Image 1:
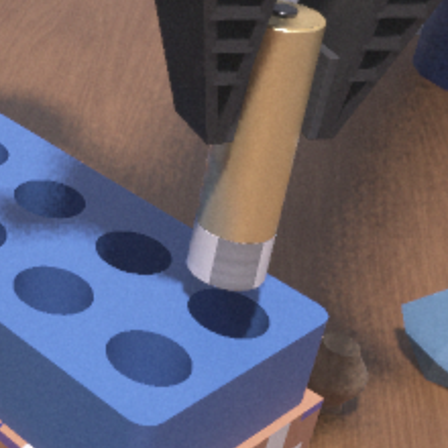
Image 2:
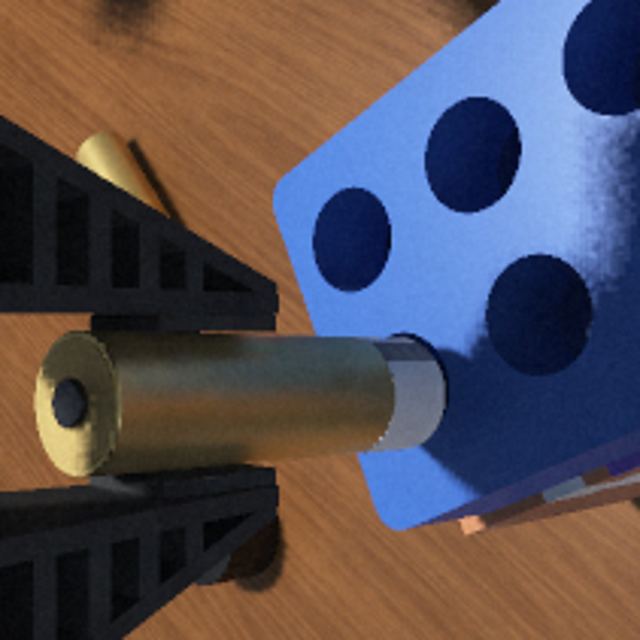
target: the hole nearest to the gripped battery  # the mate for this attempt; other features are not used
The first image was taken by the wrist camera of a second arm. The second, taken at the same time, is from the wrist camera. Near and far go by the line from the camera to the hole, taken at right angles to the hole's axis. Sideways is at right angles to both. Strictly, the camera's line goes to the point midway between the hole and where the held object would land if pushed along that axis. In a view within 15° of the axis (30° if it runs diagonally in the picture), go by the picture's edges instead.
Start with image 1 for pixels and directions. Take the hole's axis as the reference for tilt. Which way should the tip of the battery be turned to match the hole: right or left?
Left
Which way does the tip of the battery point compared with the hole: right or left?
Right
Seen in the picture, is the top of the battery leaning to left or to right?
left
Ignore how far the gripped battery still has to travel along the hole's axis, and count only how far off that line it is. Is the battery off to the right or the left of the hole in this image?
The left
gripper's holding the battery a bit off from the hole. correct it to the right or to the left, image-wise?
to the right
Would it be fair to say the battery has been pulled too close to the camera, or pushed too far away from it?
pushed
